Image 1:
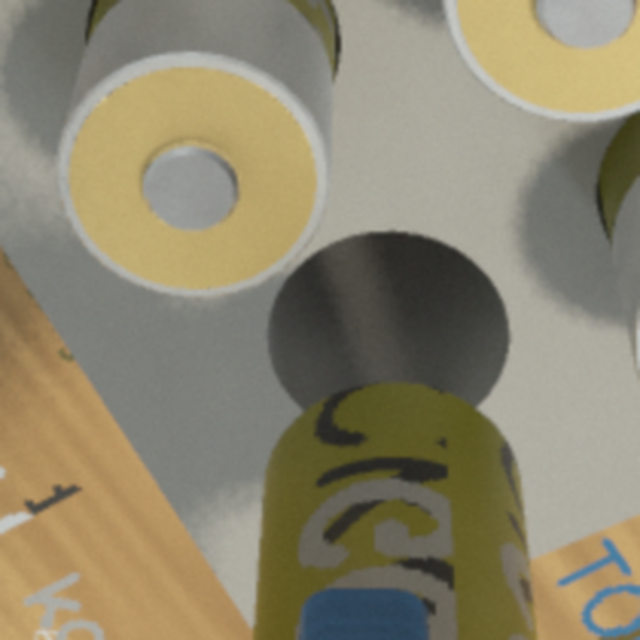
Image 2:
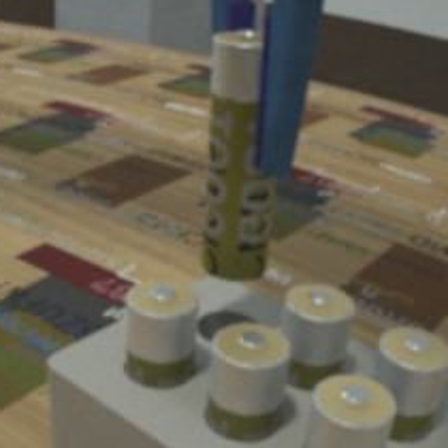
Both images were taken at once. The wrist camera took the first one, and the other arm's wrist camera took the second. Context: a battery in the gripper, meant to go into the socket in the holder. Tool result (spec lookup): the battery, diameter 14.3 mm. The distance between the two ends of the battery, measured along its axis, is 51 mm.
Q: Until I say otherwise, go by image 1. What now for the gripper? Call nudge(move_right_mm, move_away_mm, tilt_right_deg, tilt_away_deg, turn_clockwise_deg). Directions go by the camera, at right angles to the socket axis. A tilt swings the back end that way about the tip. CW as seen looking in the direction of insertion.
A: nudge(-0.1, 0.0, 0, 0, 0)
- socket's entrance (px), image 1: [388, 337]
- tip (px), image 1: [392, 488]
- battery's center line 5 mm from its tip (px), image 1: [393, 543]
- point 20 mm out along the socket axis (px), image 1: [391, 535]
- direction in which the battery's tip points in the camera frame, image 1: [0.01, -0.37, 0.93]
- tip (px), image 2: [233, 267]
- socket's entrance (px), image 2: [228, 328]
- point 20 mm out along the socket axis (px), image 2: [235, 249]
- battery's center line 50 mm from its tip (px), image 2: [250, 37]
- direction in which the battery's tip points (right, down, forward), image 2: [0.00, 0.83, 0.56]
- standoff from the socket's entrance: 15.8 mm
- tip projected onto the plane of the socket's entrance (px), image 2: [228, 328]
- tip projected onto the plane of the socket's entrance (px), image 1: [389, 337]
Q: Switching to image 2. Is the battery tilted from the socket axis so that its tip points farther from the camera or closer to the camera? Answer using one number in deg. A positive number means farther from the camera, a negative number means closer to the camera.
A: 0.0
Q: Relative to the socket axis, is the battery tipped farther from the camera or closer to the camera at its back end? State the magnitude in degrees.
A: 0.0°
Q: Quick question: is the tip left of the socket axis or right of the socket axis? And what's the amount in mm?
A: left, 0.1 mm
